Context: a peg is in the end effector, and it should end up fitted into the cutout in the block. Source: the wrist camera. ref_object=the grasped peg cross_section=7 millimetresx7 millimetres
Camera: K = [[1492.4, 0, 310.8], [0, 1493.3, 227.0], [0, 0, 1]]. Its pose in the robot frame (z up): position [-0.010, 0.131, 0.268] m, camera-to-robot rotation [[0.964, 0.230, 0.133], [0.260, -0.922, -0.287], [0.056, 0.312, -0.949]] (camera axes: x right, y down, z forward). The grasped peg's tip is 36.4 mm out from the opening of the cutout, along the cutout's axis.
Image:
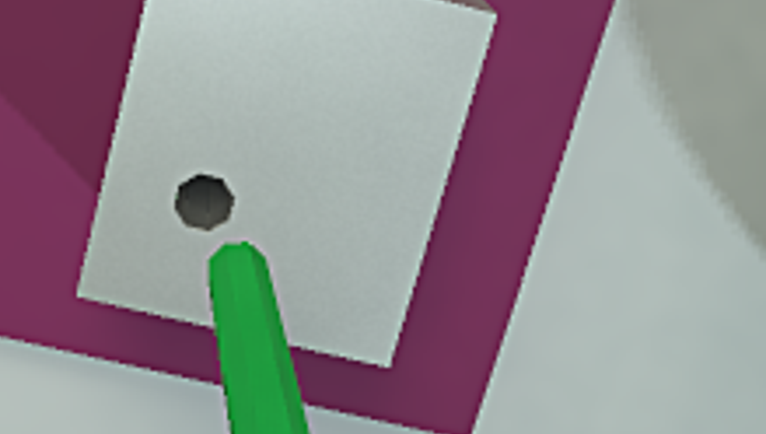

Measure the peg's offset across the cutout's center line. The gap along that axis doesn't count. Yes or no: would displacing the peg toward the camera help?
No

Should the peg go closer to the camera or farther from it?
Farther

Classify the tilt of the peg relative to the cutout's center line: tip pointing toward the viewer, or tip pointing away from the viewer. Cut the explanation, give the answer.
toward

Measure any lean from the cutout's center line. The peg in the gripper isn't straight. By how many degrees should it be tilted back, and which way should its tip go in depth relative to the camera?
2°, tip away from the camera

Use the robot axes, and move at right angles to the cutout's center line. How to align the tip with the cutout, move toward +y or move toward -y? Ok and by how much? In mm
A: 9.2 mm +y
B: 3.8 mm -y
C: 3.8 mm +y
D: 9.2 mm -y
B

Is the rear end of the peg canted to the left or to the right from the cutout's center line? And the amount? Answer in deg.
4 deg right

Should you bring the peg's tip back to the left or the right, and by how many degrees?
The right, 4°

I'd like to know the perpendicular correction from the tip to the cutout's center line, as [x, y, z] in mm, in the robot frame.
[-3.6, -3.8, 0.0]

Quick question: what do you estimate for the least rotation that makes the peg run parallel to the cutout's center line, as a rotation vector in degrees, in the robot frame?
[-1, -4, 0]

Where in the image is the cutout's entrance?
(203, 202)

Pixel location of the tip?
(236, 269)

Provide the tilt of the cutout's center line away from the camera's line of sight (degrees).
17

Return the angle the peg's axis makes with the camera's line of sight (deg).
22

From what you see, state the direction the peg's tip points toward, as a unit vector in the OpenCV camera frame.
[-0.12, -0.34, 0.93]

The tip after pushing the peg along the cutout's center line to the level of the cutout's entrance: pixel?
(234, 184)
